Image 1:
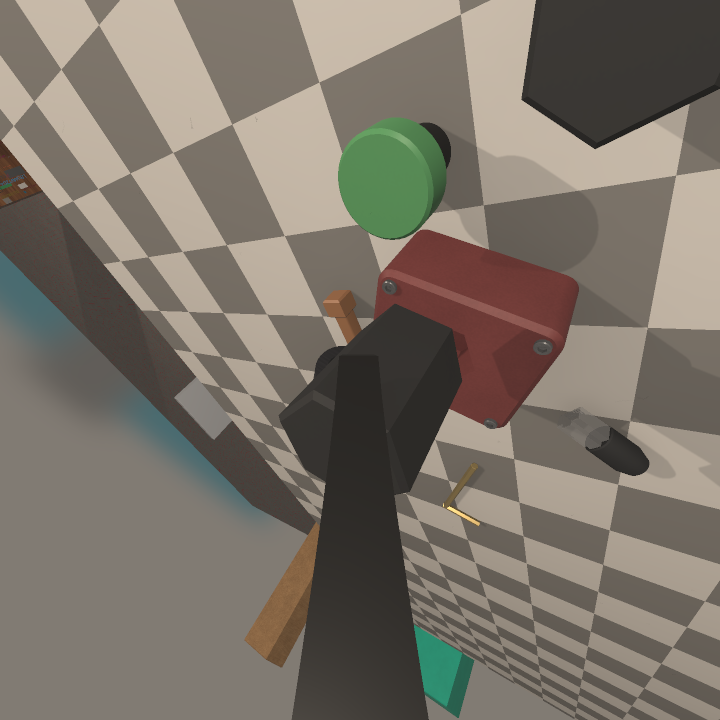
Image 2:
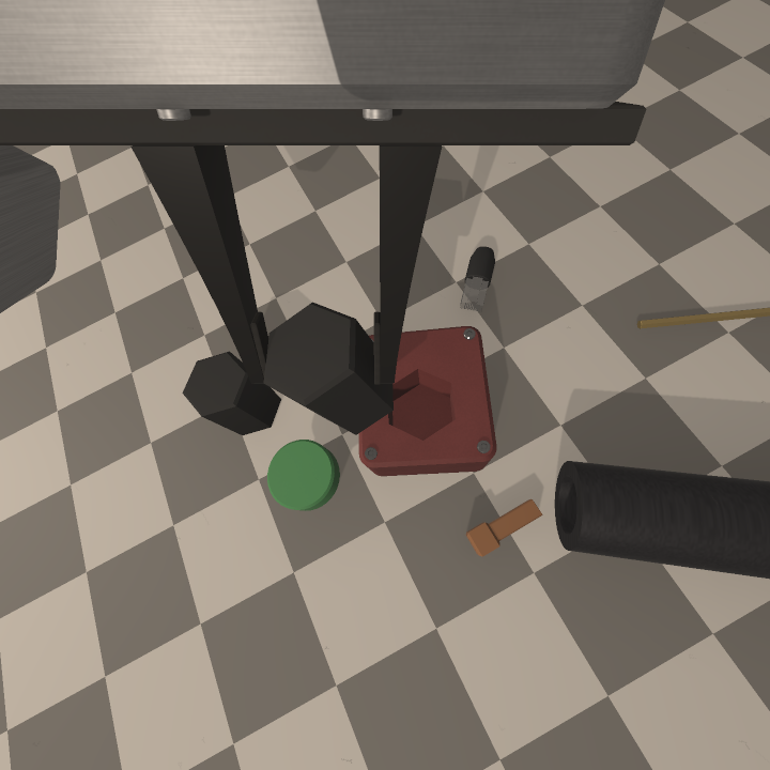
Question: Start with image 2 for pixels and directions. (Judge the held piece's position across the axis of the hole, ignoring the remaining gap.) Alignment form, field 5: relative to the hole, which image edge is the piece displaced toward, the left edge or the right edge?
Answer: Left edge
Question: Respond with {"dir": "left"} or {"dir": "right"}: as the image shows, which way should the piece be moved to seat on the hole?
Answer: {"dir": "right"}
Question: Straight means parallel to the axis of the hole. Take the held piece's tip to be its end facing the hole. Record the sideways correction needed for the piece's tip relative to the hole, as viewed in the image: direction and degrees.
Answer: Left, 9°
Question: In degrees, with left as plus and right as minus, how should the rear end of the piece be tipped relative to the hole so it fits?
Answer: -9°
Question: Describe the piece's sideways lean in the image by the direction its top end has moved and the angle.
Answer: Left, 9°
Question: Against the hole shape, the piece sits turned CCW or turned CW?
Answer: CW
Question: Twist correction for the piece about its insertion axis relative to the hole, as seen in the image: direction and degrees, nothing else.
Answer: counterclockwise 2°
